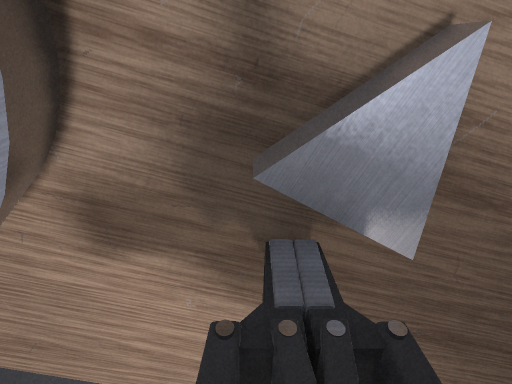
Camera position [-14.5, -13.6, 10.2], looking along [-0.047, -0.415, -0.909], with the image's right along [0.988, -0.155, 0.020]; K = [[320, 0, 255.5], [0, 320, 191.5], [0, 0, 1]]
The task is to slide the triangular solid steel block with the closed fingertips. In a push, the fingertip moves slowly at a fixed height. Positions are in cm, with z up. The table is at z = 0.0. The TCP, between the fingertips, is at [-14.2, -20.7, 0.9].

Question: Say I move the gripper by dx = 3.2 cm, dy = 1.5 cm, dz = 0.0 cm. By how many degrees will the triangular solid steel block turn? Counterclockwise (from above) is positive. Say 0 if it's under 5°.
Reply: 29

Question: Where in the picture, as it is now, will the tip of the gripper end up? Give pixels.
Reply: [380, 208]

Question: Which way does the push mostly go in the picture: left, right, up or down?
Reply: right

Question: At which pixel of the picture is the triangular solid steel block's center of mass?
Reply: [370, 156]
